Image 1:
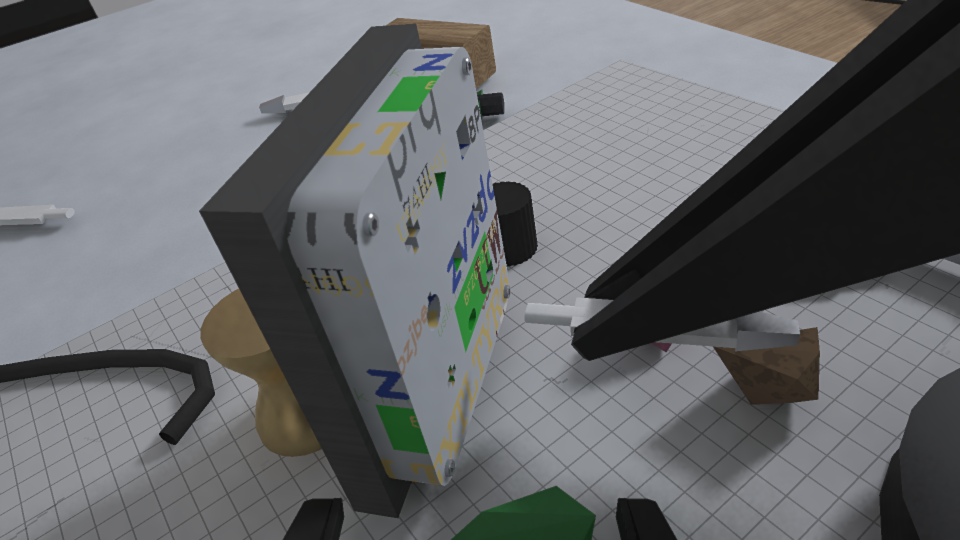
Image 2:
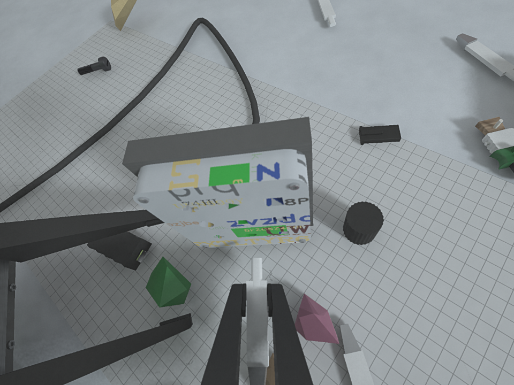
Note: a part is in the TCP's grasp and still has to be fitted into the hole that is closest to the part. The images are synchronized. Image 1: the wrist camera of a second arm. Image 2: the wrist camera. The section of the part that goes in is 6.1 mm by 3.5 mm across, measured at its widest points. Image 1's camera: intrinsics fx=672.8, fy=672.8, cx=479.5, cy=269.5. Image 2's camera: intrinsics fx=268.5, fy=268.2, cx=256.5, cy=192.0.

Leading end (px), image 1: (526, 312)
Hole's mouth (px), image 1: (472, 319)
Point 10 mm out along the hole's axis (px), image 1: (508, 322)
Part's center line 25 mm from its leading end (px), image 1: (623, 320)
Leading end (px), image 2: (256, 258)
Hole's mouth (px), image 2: (250, 234)
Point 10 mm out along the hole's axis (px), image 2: (250, 251)
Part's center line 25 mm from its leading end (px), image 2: (257, 306)
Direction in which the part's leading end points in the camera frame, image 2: [-0.01, -0.90, 0.44]
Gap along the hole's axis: 14.2 mm
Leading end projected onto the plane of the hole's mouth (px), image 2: (256, 234)
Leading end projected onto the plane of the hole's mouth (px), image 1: (475, 309)

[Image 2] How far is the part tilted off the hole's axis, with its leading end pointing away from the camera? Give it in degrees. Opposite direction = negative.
-1

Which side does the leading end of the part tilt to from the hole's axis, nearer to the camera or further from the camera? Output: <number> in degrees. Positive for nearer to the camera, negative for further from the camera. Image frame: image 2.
1

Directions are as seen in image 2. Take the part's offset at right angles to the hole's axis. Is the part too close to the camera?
Yes.

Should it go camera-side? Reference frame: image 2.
No.

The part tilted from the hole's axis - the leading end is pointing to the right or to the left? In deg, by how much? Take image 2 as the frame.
0°

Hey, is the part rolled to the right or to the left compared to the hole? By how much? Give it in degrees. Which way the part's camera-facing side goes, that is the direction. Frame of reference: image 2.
2° right
